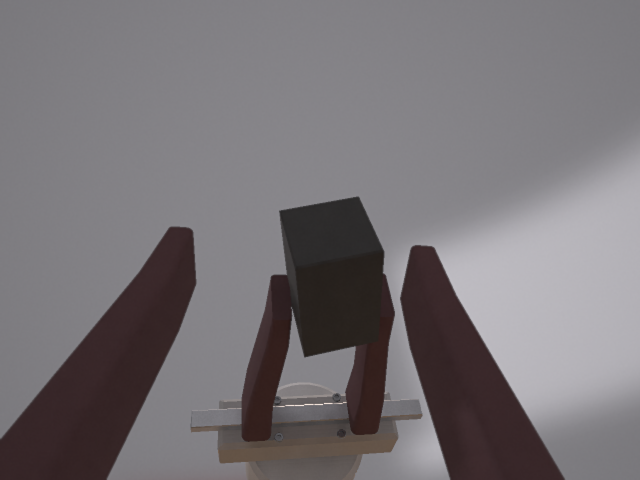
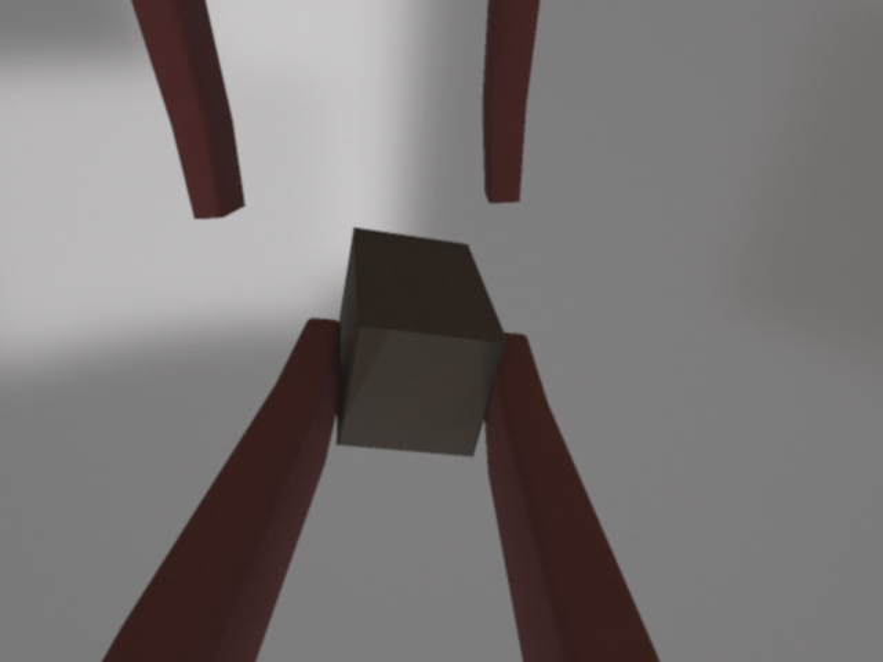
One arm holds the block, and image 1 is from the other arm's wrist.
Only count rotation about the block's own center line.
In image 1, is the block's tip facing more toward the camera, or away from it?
Toward

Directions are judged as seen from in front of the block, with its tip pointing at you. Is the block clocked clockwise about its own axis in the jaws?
No

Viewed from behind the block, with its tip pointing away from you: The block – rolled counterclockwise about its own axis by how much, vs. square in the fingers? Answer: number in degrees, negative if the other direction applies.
-7
